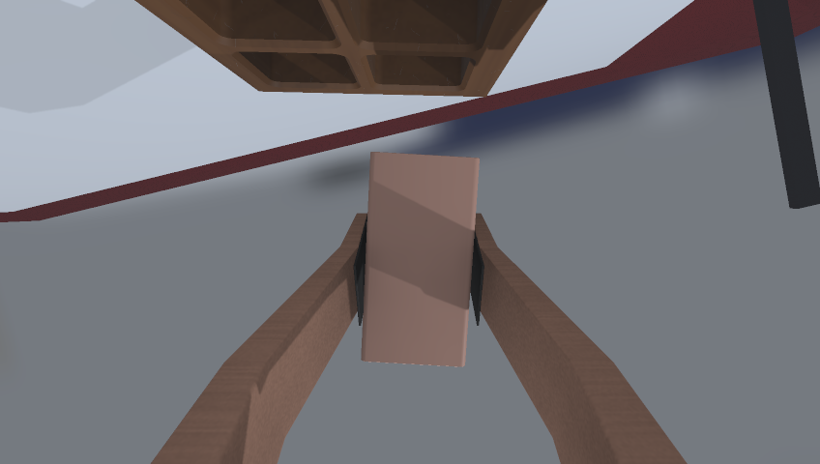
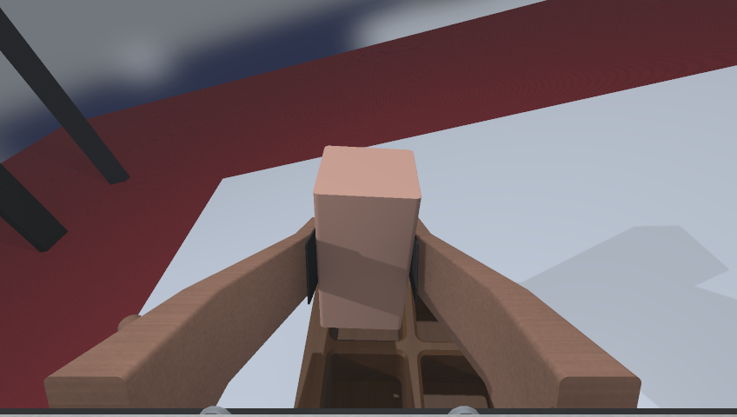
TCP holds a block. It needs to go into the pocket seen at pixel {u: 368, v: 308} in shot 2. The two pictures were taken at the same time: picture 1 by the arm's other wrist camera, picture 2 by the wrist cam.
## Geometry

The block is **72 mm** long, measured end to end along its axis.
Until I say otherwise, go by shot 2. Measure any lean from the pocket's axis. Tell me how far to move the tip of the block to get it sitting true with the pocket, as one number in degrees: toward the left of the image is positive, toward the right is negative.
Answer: -2°
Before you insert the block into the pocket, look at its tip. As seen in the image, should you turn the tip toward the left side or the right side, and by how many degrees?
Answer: The right side, 2 degrees
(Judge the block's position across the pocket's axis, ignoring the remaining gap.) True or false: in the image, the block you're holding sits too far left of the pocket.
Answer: True
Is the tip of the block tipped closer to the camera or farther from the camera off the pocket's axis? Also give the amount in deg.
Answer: 2° closer
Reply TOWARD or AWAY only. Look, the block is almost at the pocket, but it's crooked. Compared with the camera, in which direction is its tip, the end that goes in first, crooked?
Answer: TOWARD
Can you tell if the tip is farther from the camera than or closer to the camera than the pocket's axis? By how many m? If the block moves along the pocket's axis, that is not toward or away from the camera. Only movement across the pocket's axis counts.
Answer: 0.0219 m closer
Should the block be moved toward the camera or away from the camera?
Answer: away from the camera
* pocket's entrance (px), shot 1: [418, 75]
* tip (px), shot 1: [424, 159]
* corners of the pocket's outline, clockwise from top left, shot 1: [364, 56], [472, 59], [460, 90], [375, 88]
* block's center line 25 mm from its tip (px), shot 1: [420, 225]
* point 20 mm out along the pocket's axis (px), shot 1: [417, 123]
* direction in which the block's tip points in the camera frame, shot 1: [0.06, -0.99, -0.09]
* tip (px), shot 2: [361, 296]
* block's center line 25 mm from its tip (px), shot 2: [363, 260]
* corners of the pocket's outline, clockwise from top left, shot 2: [338, 282], [400, 283], [403, 338], [331, 337]
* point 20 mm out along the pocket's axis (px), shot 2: [369, 286]
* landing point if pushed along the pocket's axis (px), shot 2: [362, 340]
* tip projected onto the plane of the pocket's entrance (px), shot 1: [426, 56]
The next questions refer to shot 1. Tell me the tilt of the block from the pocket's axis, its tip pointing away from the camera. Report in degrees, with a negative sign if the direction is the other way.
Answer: -2
